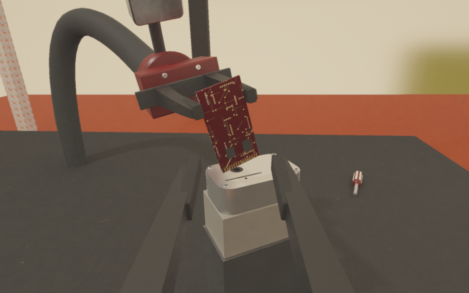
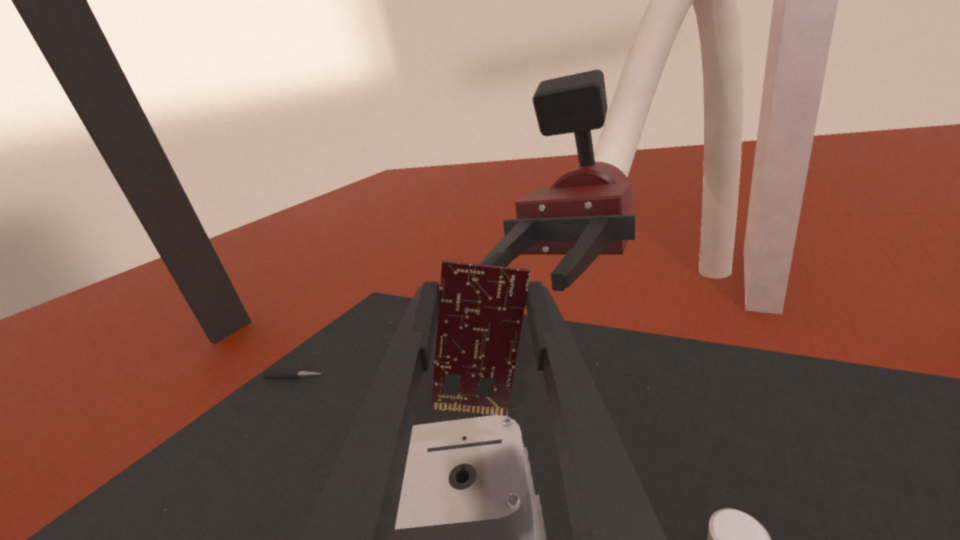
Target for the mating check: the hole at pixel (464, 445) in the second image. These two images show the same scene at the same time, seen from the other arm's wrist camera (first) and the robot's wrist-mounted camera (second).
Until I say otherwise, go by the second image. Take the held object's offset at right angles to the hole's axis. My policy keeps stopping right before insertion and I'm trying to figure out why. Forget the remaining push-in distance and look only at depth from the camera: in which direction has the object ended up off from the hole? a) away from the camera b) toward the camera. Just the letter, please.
a

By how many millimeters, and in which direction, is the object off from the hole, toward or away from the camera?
3.6 mm away from the camera

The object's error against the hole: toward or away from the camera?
Away

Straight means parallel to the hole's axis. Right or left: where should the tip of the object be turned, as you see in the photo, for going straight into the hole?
right

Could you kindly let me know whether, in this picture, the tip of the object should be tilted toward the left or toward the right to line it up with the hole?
The tip should be tilted toward the right.

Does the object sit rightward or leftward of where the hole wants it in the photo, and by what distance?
Rightward, 5.9 mm

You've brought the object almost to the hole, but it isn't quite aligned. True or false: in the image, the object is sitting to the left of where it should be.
False
